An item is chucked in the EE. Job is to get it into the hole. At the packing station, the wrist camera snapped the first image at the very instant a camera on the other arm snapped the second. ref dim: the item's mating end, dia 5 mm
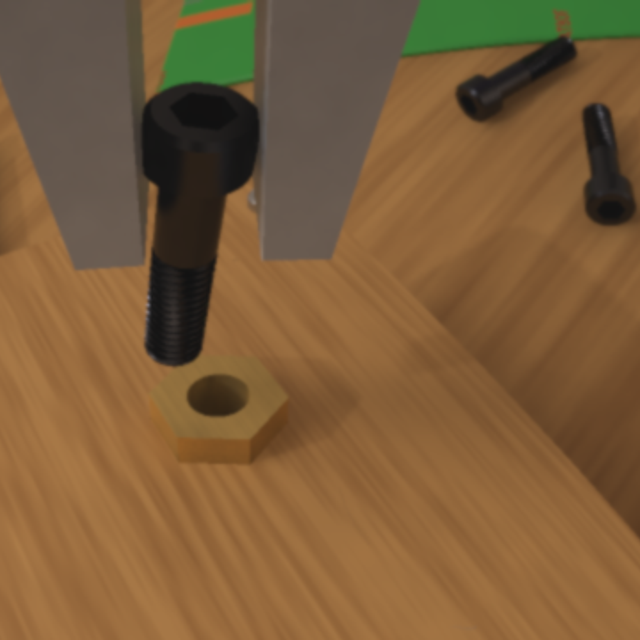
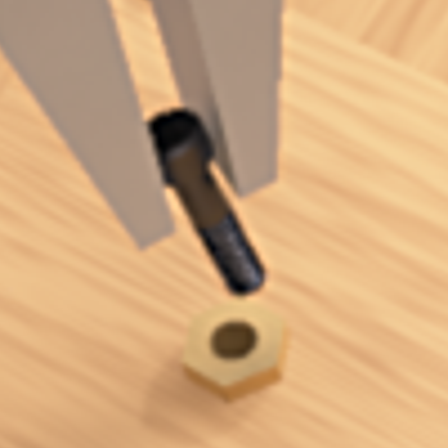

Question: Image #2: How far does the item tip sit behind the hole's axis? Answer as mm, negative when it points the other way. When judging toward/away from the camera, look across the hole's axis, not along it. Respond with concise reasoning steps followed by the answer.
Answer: Image #2: tip at (247, 281), hole at (233, 340)
Image #1: tip at (173, 345), hole at (218, 395)
Let g be the gap along the axis, d the offset away from image #2's camera, and s the offset to the right in image #2
s ≈ 3.2 mm
In image #2 it looks 5.7 mm out along the axis: 0.61 g + 0.79 d - 0.01 s = 5.7
In image #1 it looks 4.3 mm out along the axis: 0.73 g - 0.66 d + 0.16 s = 4.3
Solving: g = 6.9 mm, d = 1.9 mm
Answer: 1.9

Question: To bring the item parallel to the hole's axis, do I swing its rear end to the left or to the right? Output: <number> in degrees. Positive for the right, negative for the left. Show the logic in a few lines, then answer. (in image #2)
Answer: Tip at (247, 281)
20 mm back along its center line: (180, 157)
If it were straight, that would be at (214, 165)
The difference has a component of 30.9 px to the left
At about 9.61 px/mm, that's 30.9 / 9.61 = 3.2 mm
Its rear end leans asin(3.2 / 20) = 9° that way, so its tip points to the right
Answer: 9

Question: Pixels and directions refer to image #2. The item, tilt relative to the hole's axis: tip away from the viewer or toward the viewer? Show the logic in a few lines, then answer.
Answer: If it were straight, the item would be seen about 39° from end-on
It's seen about 47° from end-on
Its rear end leans 47 - 39 = 8° away from the viewer, so its tip points toward the viewer
Answer: toward
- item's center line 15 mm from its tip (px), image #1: (189, 211)
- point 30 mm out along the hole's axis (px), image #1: (213, 83)
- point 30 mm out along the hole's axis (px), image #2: (182, 168)
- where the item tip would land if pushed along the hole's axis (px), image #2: (258, 319)
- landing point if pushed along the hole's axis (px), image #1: (177, 405)
